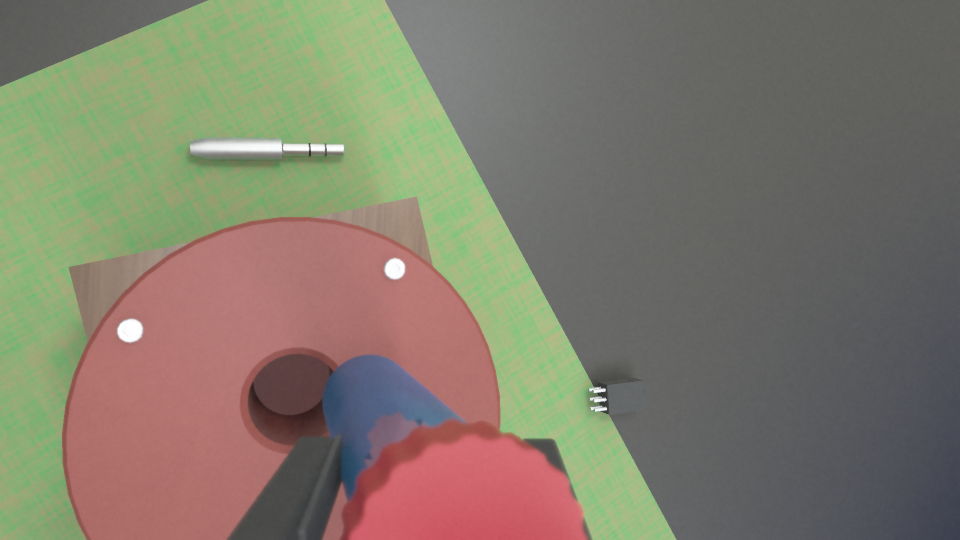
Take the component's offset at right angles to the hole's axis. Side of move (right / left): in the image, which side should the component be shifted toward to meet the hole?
Left
